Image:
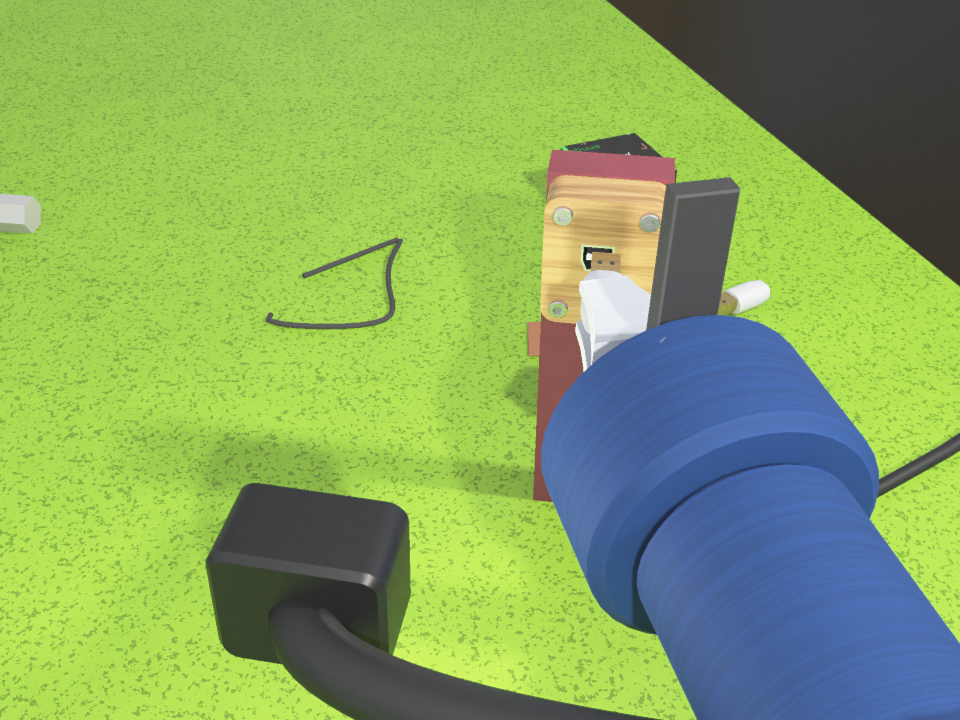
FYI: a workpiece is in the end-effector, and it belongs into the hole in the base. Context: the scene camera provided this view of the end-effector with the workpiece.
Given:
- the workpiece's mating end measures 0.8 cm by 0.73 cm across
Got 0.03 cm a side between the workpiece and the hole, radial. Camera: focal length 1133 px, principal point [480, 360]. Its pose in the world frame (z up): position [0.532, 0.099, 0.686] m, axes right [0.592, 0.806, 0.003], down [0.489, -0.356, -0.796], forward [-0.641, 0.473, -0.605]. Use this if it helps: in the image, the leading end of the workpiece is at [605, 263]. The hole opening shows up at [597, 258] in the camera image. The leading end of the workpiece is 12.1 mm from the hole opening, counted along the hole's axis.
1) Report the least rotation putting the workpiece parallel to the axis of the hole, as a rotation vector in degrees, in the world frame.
[1, 1, -2]
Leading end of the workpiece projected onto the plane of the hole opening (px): [607, 241]
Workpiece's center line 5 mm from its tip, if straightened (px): [604, 272]
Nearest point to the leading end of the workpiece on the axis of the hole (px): [594, 281]
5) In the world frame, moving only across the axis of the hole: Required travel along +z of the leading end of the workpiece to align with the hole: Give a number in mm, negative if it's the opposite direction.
-6.2
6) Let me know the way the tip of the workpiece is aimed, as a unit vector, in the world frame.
[-0.74, 0.68, -0.03]
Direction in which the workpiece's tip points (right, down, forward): [0.11, -0.58, 0.81]
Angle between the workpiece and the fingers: 20.6 degrees
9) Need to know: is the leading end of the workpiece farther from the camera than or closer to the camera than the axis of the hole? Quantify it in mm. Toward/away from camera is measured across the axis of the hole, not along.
6.3 mm closer
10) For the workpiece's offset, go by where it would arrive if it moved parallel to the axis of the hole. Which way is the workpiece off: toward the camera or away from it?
Toward the camera, 6.3 mm.
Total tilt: 2.6 degrees
